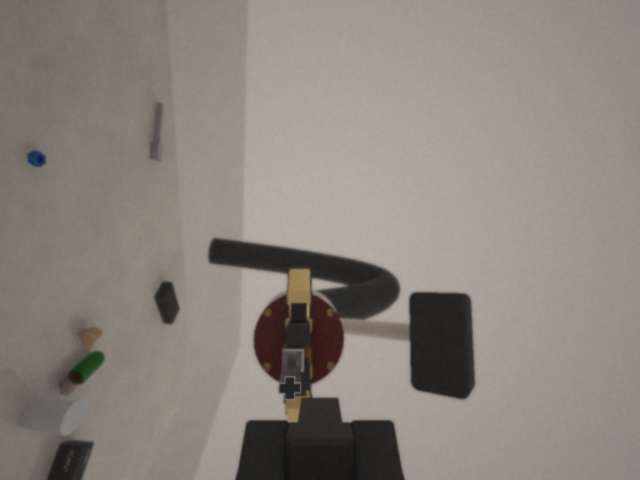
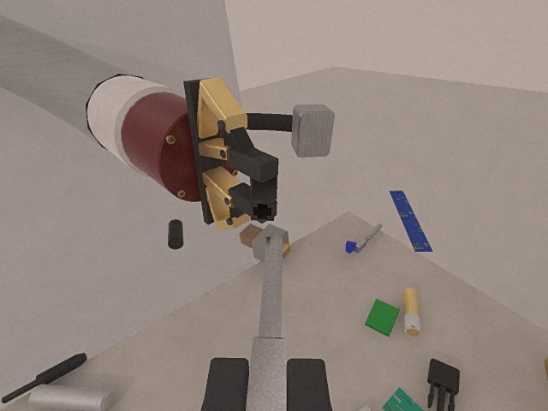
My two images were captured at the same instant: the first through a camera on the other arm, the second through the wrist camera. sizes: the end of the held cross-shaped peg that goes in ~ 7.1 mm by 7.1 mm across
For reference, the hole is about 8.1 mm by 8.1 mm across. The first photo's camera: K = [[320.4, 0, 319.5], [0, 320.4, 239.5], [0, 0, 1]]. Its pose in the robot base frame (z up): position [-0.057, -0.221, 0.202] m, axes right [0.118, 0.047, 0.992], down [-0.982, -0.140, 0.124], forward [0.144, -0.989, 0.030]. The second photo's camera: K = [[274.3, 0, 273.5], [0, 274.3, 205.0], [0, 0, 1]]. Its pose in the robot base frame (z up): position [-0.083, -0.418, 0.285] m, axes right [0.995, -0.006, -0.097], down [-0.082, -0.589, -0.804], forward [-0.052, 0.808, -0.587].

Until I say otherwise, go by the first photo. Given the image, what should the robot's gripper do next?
Swing the held cross-shaped peg's tail end 3° to the right and 2° toward the viewer, pivoting on its tip. Shift the held cross-shaped peg 10.3 mm to the right and 4.2 mm away from the viewer. Then slide it straight in.
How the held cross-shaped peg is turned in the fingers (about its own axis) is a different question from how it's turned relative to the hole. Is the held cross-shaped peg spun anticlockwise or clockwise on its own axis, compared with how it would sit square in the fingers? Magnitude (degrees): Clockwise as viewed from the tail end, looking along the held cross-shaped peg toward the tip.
0°
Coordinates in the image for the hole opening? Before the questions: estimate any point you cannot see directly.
(320, 416)
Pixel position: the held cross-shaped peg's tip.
(289, 388)
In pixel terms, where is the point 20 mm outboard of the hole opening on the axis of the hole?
(320, 394)
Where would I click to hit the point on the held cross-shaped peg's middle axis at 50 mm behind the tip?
(293, 359)
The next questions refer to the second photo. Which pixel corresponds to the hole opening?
(262, 211)
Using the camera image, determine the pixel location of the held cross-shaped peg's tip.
(274, 239)
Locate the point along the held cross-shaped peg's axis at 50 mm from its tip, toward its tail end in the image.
(268, 355)
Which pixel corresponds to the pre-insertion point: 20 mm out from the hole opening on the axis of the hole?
(260, 240)
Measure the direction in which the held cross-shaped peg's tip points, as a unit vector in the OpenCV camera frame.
[0.03, -0.60, 0.80]
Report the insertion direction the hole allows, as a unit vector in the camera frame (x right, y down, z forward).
[0.00, -0.55, 0.84]
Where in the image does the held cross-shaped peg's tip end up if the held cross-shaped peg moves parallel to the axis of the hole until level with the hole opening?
(274, 228)
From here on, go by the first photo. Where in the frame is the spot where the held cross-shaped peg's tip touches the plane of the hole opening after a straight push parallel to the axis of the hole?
(287, 396)
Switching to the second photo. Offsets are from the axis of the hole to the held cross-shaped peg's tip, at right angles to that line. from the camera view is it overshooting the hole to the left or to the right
to the right
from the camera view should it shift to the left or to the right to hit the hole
to the left
